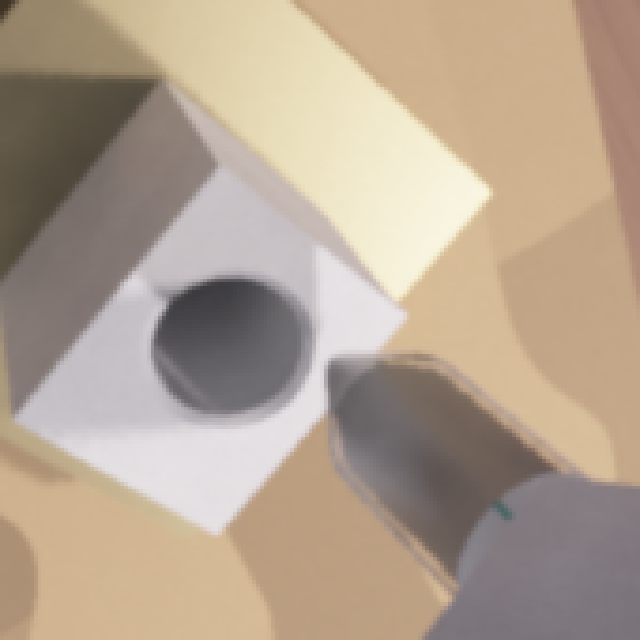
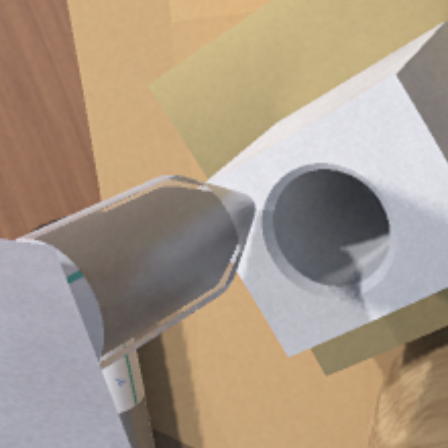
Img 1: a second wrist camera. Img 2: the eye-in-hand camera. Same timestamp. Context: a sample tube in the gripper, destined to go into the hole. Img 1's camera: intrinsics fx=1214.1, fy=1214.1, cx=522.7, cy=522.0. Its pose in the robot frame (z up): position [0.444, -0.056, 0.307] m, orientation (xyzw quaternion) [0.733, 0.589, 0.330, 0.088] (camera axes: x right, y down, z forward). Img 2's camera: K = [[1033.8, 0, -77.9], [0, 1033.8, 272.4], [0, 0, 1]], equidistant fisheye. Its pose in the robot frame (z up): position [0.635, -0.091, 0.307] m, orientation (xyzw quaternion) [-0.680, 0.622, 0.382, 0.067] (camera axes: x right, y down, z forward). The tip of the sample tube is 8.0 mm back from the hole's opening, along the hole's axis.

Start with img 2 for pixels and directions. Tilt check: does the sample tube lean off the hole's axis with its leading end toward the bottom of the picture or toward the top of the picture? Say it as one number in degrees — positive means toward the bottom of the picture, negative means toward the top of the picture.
+1.0

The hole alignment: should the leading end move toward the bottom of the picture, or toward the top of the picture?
Down

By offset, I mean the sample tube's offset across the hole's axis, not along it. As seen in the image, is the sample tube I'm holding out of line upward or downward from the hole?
upward

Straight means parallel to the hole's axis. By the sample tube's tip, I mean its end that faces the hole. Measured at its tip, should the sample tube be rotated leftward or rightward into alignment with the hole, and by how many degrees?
Leftward, 9.7°
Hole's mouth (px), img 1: (230, 352)
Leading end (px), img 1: (340, 369)
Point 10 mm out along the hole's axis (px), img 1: (241, 375)
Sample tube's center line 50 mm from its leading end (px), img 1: (478, 498)
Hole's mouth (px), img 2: (328, 232)
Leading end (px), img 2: (242, 207)
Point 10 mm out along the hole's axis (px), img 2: (314, 249)
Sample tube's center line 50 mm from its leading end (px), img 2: (103, 282)
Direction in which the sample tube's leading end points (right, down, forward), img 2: [0.73, -0.32, 0.61]
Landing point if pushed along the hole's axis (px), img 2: (255, 195)
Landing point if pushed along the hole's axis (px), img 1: (329, 351)

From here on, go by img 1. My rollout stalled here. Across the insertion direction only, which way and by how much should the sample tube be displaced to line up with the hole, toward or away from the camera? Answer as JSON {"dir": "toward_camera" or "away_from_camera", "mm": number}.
{"dir": "toward_camera", "mm": 9.3}

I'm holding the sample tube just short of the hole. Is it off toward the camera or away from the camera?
It's off away from the camera.

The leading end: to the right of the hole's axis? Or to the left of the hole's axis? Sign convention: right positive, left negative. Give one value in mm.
+15.9
